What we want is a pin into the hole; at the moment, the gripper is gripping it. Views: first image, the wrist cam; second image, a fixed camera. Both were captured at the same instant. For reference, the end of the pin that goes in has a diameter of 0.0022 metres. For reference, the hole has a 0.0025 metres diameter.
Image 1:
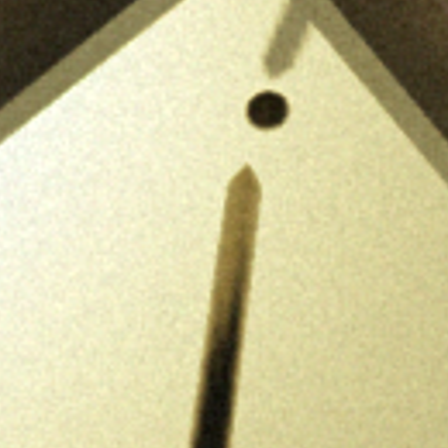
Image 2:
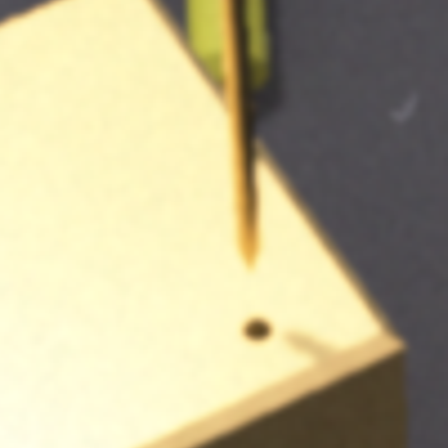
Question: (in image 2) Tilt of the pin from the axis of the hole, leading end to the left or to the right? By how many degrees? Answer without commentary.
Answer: 1° left

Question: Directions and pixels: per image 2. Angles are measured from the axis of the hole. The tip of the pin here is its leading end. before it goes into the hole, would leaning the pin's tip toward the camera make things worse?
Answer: yes

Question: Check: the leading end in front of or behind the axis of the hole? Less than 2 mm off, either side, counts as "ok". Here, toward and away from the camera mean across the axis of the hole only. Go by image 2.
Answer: ok

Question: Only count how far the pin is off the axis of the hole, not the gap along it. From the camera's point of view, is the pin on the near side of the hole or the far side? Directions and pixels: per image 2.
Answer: The far side.

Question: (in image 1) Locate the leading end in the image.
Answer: (247, 165)

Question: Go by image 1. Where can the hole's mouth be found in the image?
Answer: (267, 111)

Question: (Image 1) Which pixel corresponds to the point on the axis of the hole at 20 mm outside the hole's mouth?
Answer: (279, 268)

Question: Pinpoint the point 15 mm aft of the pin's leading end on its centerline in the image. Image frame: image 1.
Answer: (230, 289)

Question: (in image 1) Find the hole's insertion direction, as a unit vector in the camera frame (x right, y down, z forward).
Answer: [0.08, -0.60, 0.80]

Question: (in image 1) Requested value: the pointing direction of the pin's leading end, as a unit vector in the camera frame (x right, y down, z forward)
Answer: [0.17, -0.60, 0.78]

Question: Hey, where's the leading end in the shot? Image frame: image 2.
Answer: (250, 271)

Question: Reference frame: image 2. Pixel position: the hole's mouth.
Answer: (257, 329)

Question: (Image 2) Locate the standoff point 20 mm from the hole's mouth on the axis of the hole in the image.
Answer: (244, 188)

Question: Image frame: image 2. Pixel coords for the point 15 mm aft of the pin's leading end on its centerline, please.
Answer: (243, 151)

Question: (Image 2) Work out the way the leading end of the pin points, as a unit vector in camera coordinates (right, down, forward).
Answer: [-0.07, 0.60, 0.80]

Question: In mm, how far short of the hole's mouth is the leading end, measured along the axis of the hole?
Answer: 6.5 mm

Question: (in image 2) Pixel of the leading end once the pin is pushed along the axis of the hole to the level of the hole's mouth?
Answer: (254, 315)

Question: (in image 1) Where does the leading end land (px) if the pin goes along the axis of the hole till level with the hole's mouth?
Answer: (245, 118)
